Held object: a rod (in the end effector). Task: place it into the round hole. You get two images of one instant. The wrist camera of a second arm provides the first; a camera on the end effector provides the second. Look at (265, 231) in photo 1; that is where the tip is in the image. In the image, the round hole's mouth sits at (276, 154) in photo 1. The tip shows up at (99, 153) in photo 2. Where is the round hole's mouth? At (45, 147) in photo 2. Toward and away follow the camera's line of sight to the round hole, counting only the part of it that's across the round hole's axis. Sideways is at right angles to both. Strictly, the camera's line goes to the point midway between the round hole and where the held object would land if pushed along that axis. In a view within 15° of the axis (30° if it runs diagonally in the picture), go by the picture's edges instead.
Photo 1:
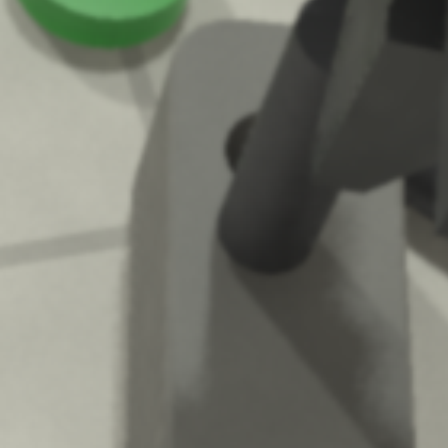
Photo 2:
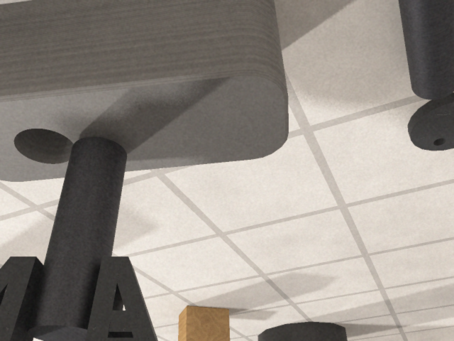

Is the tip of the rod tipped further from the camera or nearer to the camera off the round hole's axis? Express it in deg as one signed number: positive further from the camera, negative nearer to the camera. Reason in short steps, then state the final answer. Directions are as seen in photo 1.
Tip at (265, 231)
20 mm back along its center line: (306, 139)
If it were straight, that would be at (304, 144)
The difference has a component of 5.5 px further from the camera
At about 7.47 px/mm, that's 5.5 / 7.47 = 0.7 mm
Its back end leans asin(0.7 / 20) = 2° that way, so its tip points nearer to the camera
=> -2
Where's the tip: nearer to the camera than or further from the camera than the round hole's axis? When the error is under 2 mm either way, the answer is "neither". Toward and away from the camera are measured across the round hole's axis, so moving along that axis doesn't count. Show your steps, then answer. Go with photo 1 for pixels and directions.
Photo 1: tip at (265, 231), round hole at (276, 154)
Photo 2: tip at (99, 153), round hole at (45, 147)
Let g be the gap along the axis, d the offset away from photo 1's camera, and s the offset to the right in photo 1
s ≈ 2.5 mm
In photo 1 it looks -9.0 mm out along the axis: 0.56 g + 0.83 d - 0.01 s = -9.0
In photo 2 it looks -1.2 mm out along the axis: 0.82 g + 0.11 d - 0.57 s = -1.2
Solving: g = 1.9 mm, d = -12.1 mm
=> nearer
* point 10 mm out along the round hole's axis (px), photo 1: (295, 111)
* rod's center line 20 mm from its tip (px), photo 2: (83, 234)
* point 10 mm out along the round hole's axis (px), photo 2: (36, 184)
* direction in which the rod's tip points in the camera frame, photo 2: [0.00, -0.82, 0.57]
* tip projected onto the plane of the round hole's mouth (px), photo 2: (100, 147)
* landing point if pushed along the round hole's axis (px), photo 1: (262, 238)
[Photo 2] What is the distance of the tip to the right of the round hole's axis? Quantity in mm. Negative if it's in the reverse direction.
11.6
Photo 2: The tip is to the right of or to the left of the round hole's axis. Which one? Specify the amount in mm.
right, 11.6 mm
